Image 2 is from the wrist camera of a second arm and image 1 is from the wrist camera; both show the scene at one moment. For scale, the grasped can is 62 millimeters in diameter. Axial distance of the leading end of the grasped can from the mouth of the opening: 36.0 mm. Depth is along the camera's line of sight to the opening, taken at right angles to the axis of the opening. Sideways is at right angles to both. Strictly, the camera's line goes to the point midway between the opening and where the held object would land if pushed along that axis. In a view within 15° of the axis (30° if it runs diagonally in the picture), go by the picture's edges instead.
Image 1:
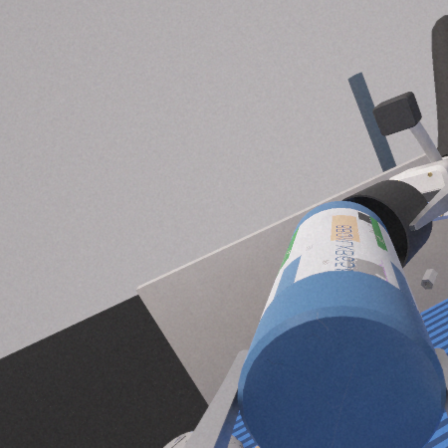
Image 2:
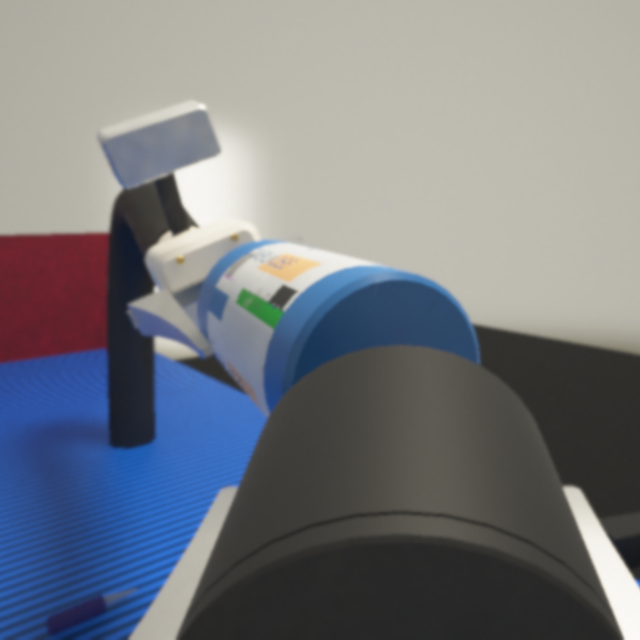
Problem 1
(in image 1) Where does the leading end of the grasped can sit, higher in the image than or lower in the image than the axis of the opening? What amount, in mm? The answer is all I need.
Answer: 5 mm higher
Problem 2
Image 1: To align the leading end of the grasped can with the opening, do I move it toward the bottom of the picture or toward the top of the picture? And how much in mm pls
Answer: 5 mm down
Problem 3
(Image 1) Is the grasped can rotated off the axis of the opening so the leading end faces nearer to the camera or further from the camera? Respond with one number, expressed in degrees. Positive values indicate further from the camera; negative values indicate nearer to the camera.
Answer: 24
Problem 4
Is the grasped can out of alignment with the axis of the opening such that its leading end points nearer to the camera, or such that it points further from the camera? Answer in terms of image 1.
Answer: further
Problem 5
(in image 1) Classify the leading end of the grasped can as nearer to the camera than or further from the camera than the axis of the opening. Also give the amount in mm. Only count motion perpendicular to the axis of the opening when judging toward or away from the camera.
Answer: 4 mm nearer
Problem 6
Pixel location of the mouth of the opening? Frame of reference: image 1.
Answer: [365, 239]
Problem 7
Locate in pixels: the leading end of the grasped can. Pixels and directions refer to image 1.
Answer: [340, 248]
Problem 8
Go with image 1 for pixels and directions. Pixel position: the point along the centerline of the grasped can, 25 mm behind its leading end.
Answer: [341, 263]
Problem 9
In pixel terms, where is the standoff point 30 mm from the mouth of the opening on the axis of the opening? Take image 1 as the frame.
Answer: [345, 254]
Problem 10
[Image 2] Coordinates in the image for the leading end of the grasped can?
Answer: [392, 383]
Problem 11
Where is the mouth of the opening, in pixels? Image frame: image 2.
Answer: [400, 482]
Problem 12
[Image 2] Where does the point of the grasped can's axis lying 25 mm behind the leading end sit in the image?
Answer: [355, 360]
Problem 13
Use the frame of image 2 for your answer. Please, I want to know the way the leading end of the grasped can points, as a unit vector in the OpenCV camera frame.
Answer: [0.47, 0.08, -0.88]
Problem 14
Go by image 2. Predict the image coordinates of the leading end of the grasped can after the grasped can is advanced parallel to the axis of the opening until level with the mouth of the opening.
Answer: [390, 457]
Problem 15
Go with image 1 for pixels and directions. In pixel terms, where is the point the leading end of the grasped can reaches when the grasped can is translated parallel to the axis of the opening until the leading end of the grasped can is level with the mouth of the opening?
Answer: [365, 230]
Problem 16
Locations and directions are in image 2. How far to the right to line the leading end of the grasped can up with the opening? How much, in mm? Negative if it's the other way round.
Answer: 2
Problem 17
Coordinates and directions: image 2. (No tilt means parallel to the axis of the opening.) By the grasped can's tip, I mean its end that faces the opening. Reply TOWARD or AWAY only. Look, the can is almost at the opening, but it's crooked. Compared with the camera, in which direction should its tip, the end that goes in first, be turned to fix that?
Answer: AWAY
